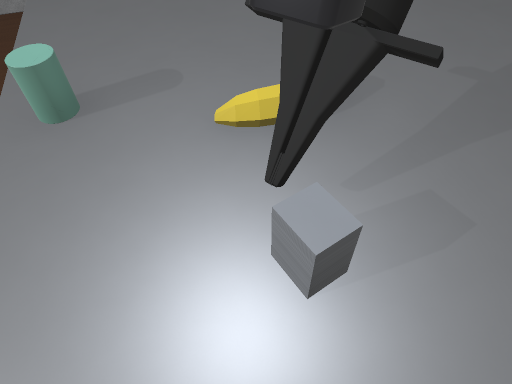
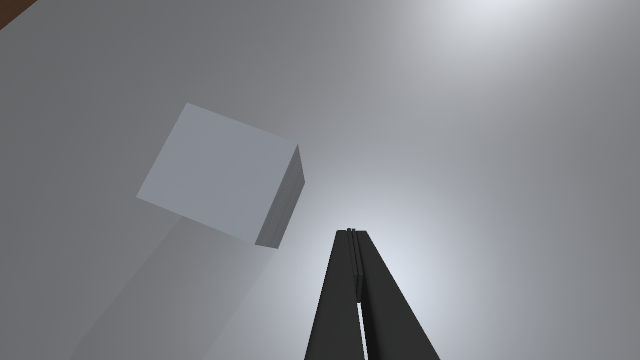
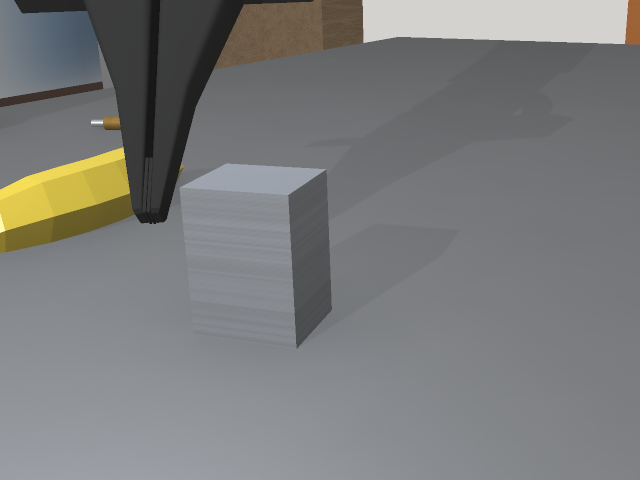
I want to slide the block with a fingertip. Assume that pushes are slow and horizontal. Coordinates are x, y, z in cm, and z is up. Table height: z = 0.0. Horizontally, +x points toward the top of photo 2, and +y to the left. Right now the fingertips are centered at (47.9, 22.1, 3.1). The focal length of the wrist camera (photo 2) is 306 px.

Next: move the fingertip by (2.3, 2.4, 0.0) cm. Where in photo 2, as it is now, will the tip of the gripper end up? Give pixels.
(277, 172)

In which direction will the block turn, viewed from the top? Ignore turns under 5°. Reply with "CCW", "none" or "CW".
CCW

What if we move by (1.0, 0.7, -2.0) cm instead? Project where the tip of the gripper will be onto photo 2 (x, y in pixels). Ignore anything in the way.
(325, 217)

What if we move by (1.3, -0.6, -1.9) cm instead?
(359, 209)
